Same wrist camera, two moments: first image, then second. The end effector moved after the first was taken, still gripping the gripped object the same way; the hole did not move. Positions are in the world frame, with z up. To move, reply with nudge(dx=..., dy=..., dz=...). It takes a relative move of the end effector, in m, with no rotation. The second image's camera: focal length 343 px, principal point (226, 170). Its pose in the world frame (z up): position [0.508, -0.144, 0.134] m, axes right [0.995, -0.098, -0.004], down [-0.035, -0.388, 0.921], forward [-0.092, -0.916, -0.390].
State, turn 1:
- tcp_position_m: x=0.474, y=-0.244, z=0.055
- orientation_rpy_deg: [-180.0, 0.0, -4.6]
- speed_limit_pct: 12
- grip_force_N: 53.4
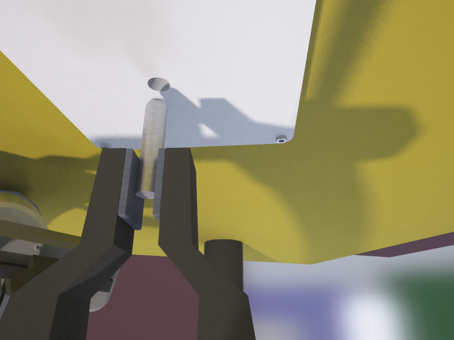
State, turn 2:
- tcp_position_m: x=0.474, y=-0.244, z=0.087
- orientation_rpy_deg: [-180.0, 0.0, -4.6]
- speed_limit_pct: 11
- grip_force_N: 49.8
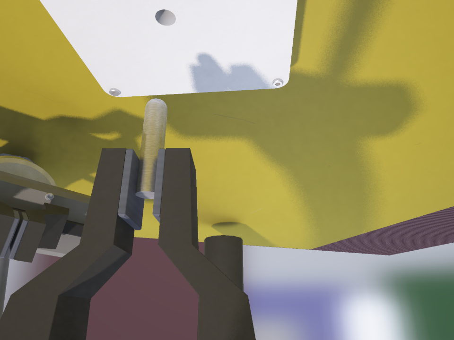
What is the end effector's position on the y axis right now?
-0.244

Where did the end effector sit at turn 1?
x=0.474, y=-0.244, z=0.055
